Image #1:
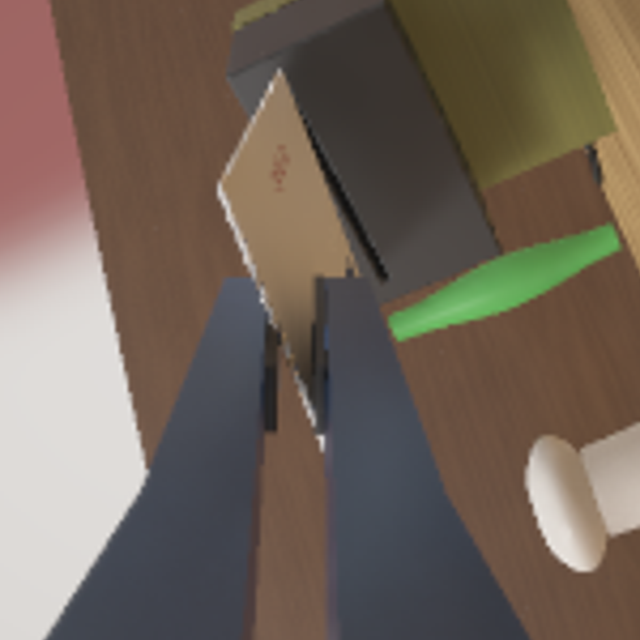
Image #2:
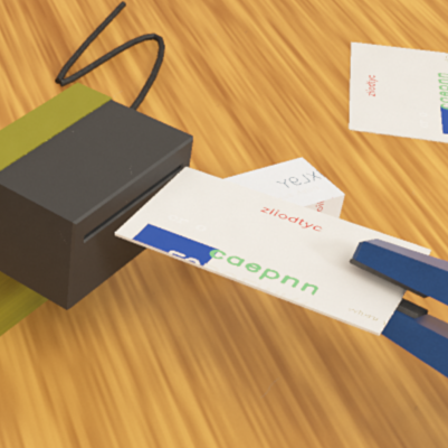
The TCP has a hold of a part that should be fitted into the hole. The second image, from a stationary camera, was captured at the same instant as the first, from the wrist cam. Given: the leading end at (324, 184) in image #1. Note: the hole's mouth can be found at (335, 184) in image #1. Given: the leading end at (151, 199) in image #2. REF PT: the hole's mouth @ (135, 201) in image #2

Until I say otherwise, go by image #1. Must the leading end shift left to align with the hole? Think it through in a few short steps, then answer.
Leading end at (324, 184), hole at (335, 184)
Gap along the axis ≈ 4.3 mm
Pushed straight in, it lands at (323, 176)
Its miss has a component of 11.2 px left
Scale that way ≈ 4.48 px/mm
Offset = 11.2 / 4.48 = 2.5 mm
Answer: no
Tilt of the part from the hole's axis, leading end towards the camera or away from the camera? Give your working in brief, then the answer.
If it were straight, the part would be seen about 25° from end-on
It's seen about 17° from end-on
Its rear end leans 25 - 17 = 8° towards the camera, so its leading end points away from the camera
Answer: away
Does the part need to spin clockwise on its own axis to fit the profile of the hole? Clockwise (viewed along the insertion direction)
no
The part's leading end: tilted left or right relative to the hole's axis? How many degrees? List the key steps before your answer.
Leading end at (324, 184)
50 mm back along its center line: (308, 267)
If it were straight, that would be at (329, 303)
The difference has a component of 19.1 px left
At about 5.73 px/mm, that's 19.1 / 5.73 = 3.3 mm
Its rear end leans asin(3.3 / 50) = 4° that way, so its leading end points right
Answer: right, 4°
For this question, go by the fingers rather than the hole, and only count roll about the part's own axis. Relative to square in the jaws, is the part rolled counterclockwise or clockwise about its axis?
counterclockwise
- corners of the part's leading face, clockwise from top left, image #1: (280, 76), (284, 75), (364, 286), (360, 287)
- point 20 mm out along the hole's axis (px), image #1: (338, 225)
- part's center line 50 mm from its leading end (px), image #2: (293, 249)
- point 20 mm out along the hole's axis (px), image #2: (184, 225)
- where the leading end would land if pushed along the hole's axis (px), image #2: (141, 194)
